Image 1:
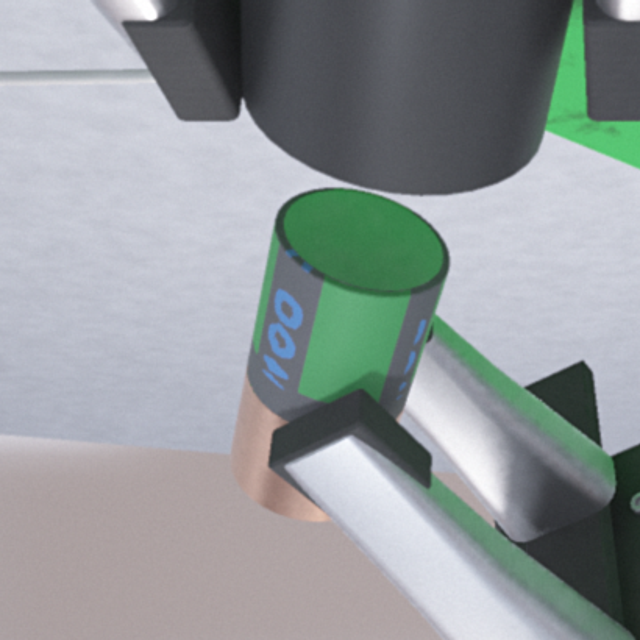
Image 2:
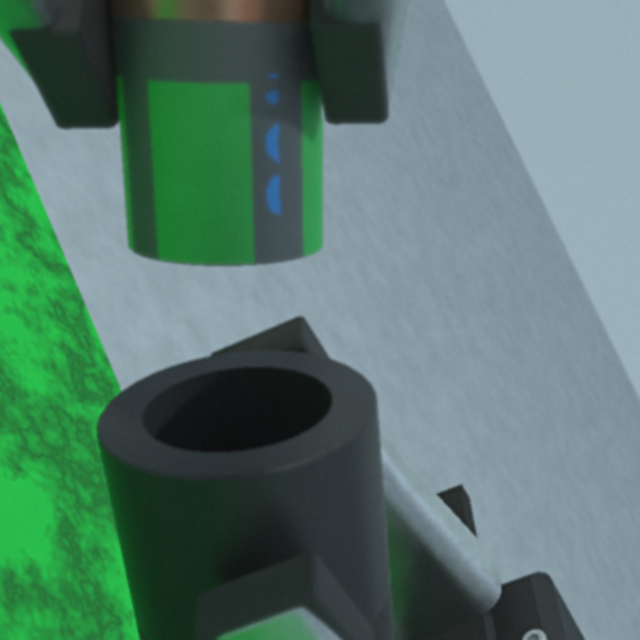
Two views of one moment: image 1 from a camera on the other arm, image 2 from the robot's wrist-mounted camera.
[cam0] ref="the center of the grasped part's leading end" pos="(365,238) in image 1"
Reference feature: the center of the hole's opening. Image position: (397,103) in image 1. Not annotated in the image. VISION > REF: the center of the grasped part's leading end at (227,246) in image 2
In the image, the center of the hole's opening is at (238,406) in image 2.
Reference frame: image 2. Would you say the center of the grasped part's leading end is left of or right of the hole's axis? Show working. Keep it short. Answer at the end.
Tip at (227,246), hole at (238,406)
Gap along the axis ≈ 22.9 mm
Pushed straight in, it lands at (247,398)
Its miss has a component of 10.5 px right
Scale that way ≈ 7.02 px/mm
Offset = 10.5 / 7.02 = 1.5 mm
Answer: right
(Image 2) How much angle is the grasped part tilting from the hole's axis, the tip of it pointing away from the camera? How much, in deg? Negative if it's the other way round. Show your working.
If it were straight, the grasped part would be seen about 72° from end-on
It's seen about 78° from end-on
Its tail end leans 78 - 72 = 6° farther from the camera, so its tip points closer to the camera
Answer: -6
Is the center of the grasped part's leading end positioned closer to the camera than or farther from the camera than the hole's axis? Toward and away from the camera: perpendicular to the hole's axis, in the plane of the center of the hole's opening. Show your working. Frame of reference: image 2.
Image 2: tip at (227,246), hole at (238,406)
Image 1: tip at (365,238), hole at (397,103)
Let g be the gap along the axis, d the offset away from image 2's camera, and s the offset to the right in image 2
s ≈ 1.5 mm
In image 2 it looks 21.6 mm out along the axis: 0.9 g + 0.44 d = 21.6
In image 1 it looks -2.5 mm across the axis (right is positive): -0.99 d - 0.16 s = -2.5
Solving: g = 22.9 mm, d = 2.3 mm
Answer: farther
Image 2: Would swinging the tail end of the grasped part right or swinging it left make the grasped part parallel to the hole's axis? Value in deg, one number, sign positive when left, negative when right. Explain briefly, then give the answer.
Tip at (227,246)
20 mm back along its center line: (221,91)
If it were straight, that would be at (206,94)
The difference has a component of 15.3 px right
At about 7.93 px/mm, that's 15.3 / 7.93 = 1.9 mm
Its tail end leans asin(1.9 / 20) = 5° that way, so its tip points left
Answer: 5
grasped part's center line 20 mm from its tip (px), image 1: (339,339)
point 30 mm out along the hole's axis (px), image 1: (378,272)
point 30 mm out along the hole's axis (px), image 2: (209,200)
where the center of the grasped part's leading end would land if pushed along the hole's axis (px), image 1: (378,104)
